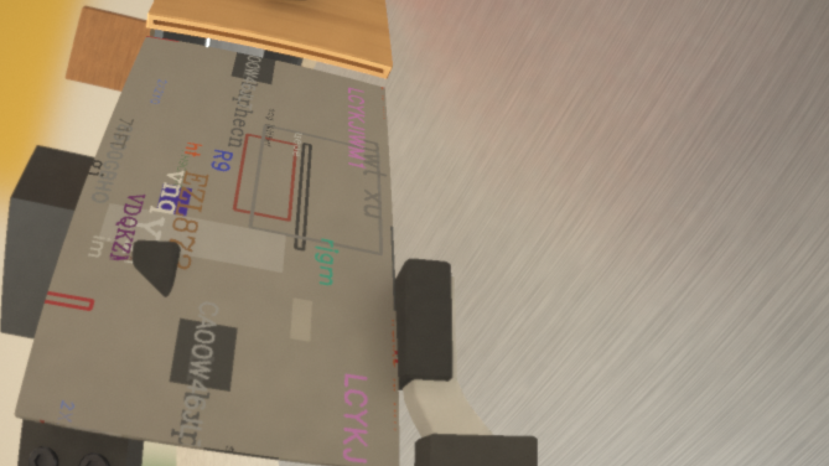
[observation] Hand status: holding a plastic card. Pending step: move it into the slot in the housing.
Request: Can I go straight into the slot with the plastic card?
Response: Yes. It's lined up and straight, so push it straight in.
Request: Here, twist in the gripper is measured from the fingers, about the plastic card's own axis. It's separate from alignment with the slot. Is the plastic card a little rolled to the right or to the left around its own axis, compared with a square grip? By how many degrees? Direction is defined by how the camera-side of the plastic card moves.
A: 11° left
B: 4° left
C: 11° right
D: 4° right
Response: C
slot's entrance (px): [270, 43]
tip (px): [267, 59]
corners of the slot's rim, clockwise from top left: [157, 20], [381, 68], [379, 72], [157, 24]
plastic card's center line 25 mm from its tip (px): [254, 133]
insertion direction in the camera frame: [0.03, -0.86, 0.50]
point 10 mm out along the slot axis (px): [266, 68]
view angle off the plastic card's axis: 35°
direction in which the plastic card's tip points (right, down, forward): [0.04, -0.87, 0.50]
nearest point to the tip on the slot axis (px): [267, 59]
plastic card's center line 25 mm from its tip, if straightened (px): [255, 133]
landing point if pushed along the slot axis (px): [269, 43]
